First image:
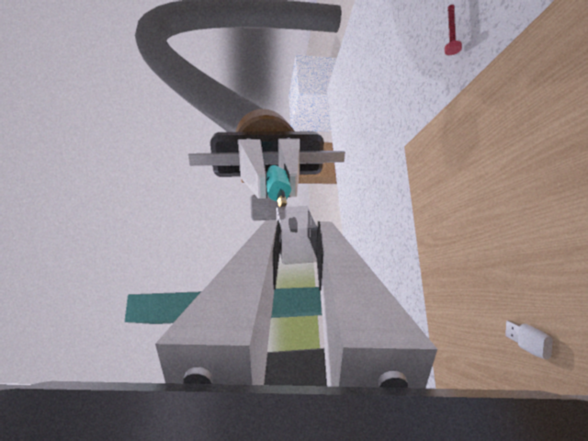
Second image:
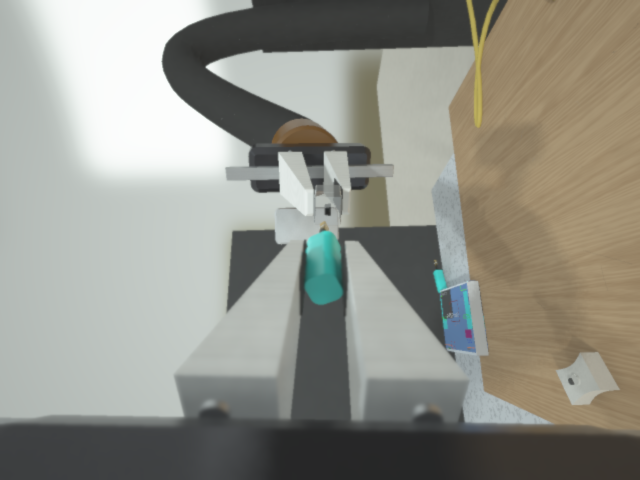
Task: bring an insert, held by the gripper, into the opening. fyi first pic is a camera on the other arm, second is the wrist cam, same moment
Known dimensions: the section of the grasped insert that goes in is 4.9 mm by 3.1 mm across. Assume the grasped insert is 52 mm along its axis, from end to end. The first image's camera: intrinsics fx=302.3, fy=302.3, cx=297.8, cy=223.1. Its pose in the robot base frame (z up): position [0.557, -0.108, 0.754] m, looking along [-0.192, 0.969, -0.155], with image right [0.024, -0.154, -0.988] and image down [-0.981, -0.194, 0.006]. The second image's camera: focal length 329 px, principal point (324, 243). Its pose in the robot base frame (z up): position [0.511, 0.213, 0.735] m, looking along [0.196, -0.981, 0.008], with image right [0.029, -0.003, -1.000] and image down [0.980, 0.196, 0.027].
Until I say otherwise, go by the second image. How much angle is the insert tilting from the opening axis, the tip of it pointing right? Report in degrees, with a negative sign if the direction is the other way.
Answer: 0
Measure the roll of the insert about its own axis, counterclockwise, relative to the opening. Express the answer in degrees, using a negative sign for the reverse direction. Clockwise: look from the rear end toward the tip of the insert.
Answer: +25
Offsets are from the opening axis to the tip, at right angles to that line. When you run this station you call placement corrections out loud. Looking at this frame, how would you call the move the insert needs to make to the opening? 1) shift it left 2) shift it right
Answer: 2
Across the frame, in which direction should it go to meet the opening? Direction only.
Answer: right
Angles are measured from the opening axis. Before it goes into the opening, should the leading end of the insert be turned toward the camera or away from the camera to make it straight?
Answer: away
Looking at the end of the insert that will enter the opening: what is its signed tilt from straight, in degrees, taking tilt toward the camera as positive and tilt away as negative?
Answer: 2°
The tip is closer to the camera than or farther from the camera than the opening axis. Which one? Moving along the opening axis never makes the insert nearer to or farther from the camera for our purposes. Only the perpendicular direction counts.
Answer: closer
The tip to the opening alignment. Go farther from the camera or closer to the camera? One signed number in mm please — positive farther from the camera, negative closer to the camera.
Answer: +1
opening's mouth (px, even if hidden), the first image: (292, 221)
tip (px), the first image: (283, 206)
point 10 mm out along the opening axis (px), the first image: (289, 213)
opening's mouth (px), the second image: (327, 211)
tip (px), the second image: (324, 225)
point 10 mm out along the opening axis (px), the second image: (327, 218)
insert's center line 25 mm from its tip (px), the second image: (323, 251)
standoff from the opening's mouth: 23 mm
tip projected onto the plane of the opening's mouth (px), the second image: (324, 209)
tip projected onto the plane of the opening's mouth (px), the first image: (288, 224)
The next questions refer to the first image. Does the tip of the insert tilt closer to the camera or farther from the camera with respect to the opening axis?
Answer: farther
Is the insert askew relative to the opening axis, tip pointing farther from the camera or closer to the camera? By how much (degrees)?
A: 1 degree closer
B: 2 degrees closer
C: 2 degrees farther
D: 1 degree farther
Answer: C
